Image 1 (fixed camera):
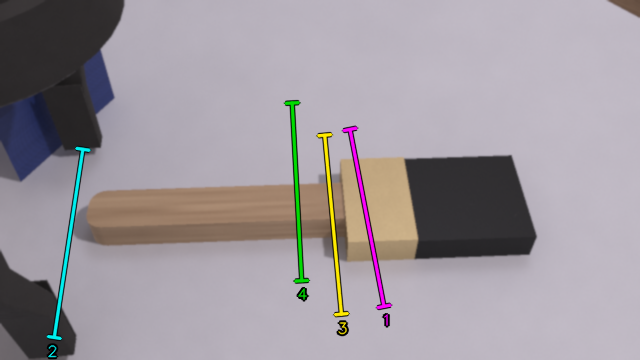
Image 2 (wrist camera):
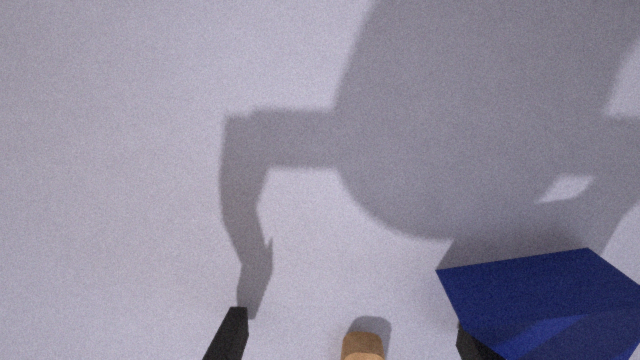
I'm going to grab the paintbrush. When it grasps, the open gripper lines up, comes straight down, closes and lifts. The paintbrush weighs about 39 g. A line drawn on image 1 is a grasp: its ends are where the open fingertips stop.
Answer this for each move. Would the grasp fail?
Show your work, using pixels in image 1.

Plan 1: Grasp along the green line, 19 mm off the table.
Open fingertips: [292, 102] and [301, 280]
Way in: clear.
Between the pads: nothing. They close 7 mm short of it.
Answer: Yes.
